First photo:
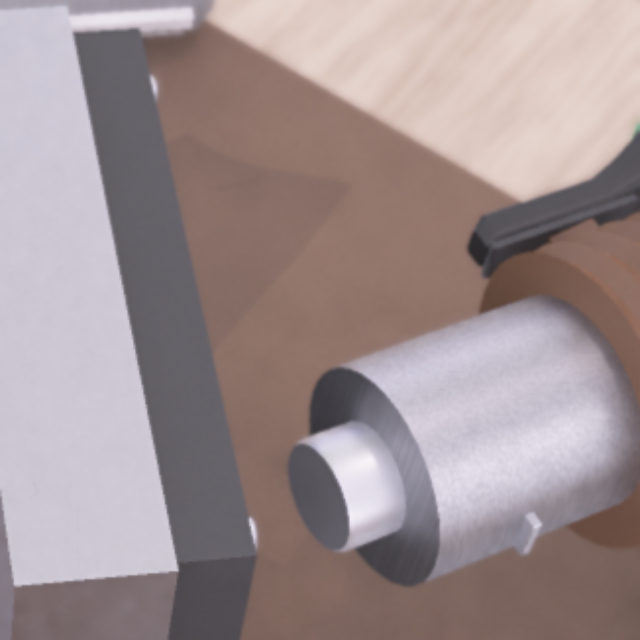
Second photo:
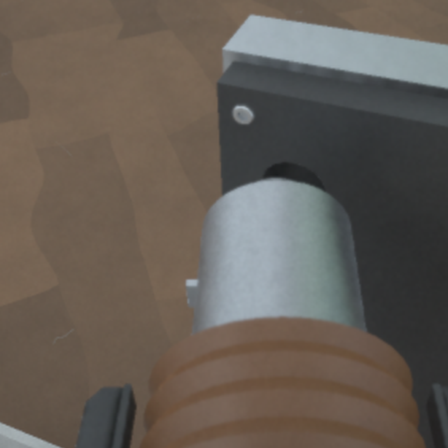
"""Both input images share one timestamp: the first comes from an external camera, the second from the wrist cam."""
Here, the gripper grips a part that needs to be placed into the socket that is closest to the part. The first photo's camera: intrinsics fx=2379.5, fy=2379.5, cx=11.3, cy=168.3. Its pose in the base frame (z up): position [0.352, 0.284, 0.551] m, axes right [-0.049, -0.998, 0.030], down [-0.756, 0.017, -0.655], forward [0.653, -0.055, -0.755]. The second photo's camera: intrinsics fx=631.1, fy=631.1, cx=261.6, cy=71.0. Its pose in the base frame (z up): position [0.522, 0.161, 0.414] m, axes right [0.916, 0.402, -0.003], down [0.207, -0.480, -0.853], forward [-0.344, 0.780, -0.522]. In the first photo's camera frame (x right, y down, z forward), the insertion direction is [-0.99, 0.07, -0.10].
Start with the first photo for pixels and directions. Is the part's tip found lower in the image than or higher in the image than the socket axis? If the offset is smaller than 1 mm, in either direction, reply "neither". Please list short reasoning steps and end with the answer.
Tip at [318, 497], socket at [208, 541]
Gap along the axis ≈ 11.3 mm
Pushed straight in, it lands at [214, 506]
Its miss has a component of 34.0 px toward the top of the picture
Scale that way ≈ 9.38 px/mm
Offset = 34.0 / 9.38 = 3.6 mm
Final answer: Higher
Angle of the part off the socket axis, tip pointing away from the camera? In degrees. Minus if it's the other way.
-14
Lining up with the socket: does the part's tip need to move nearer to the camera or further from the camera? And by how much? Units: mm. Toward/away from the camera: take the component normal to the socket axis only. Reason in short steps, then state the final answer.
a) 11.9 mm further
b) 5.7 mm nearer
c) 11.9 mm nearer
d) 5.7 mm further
The first photo: tip at [318, 497], socket at [208, 541]
The second photo: tip at [275, 202], socket at [293, 189]
Let g be the gap along the axis, d the offset away from the first photo's camera, and s the offset downward in the first photo
s ≈ -3.6 mm
In the first photo it looks 12.1 mm out along the axis: 0.99 g - 0.17 d = 12.1
In the second photo it looks -1.9 mm across the axis (right is positive): 0.75 d - 0.66 s = -1.9
Solving: g = 11.2 mm, d = -5.7 mm
Final answer: d
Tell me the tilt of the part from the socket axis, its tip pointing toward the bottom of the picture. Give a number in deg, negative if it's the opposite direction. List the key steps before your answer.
Tip at [318, 497]
30 mm back along its center line: [544, 411]
If it were straight, that would be at [588, 472]
The difference has a component of 66.8 px toward the top of the picture
At about 9.15 px/mm, that's 66.8 / 9.15 = 7.3 mm
Its rear end leans asin(7.3 / 30) = 14° that way, so its tip points toward the bottom of the picture
Final answer: 14
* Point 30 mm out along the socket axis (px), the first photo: [476, 516]
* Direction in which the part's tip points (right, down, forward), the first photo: [-0.89, 0.27, -0.37]
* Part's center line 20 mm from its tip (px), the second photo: [278, 302]
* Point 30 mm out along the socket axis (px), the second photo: [237, 312]
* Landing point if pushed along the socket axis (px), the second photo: [294, 163]
